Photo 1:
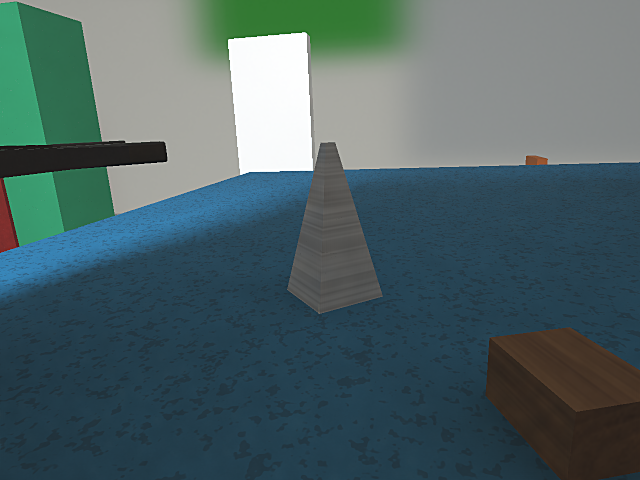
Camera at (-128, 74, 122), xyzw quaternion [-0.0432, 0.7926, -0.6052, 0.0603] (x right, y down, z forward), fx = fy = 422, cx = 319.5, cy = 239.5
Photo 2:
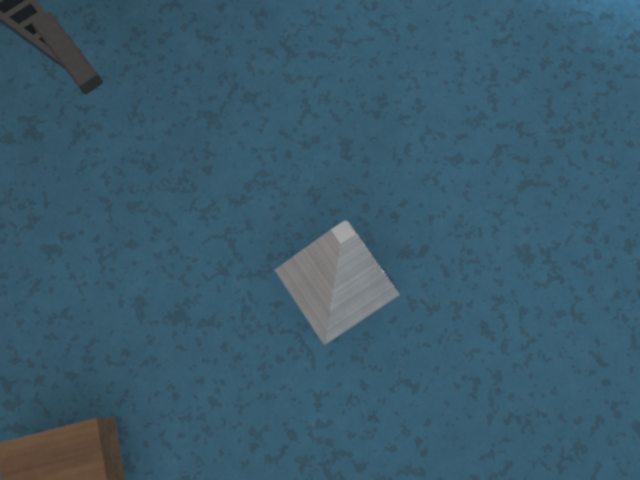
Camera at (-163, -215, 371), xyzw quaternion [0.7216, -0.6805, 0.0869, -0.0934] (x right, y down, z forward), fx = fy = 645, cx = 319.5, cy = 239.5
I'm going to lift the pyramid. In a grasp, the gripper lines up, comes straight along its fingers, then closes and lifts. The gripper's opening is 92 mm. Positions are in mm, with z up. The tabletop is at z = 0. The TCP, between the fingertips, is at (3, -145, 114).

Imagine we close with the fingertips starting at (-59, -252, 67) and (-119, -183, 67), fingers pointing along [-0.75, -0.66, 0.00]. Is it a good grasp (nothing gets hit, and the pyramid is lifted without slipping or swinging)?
Yes
